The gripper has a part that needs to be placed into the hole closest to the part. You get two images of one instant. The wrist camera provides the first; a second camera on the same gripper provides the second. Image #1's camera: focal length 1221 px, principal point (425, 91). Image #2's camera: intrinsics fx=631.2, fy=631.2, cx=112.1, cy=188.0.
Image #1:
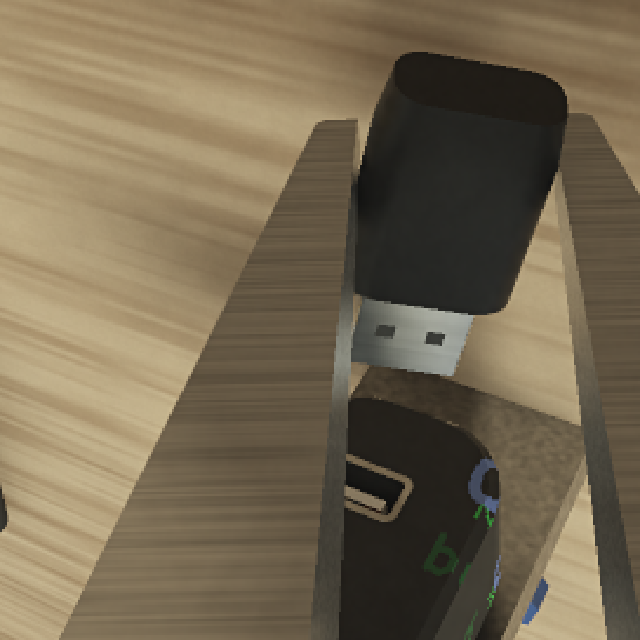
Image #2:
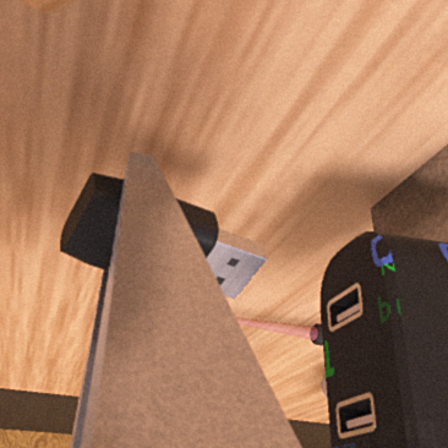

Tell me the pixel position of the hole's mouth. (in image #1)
(351, 481)

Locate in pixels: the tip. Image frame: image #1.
(399, 354)

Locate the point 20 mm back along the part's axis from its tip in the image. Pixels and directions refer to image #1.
(440, 221)

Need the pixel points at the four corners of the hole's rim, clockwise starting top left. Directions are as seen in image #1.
(316, 448), (407, 484), (387, 517), (295, 479)

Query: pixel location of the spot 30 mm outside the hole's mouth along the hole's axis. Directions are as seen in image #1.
(332, 304)

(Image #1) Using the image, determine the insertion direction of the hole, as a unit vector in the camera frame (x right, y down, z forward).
[0.03, 0.81, 0.58]

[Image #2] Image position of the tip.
(249, 272)

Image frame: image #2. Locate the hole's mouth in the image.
(344, 308)

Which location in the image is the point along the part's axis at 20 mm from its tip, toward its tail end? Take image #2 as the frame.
(158, 240)

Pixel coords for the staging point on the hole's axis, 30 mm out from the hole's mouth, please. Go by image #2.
(204, 289)

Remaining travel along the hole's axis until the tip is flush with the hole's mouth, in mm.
22.8 mm

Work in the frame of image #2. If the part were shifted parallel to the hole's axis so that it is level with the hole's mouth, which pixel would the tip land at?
(358, 287)

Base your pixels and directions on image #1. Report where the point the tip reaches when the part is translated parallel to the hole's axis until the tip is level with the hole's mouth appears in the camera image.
(407, 484)

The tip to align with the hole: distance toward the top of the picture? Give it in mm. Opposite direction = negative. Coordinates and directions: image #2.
-4.6

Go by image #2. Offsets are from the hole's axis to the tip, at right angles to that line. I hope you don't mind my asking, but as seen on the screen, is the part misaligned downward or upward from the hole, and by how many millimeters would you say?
Upward, 4.6 mm

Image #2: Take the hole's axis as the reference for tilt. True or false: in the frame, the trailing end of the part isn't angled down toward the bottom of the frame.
True

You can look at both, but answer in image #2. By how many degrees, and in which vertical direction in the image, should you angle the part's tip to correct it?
10° up

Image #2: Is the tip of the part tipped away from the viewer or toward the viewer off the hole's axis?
away

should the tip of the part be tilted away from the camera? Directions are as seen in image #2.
no

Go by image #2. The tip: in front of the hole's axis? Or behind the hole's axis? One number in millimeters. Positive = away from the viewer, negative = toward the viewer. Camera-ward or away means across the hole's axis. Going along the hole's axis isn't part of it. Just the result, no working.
-5.0

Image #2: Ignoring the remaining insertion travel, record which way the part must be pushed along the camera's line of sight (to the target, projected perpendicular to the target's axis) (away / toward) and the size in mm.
Away, 5.0 mm

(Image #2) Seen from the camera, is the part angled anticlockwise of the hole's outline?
Yes

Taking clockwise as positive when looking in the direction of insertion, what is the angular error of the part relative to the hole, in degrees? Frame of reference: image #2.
-26°
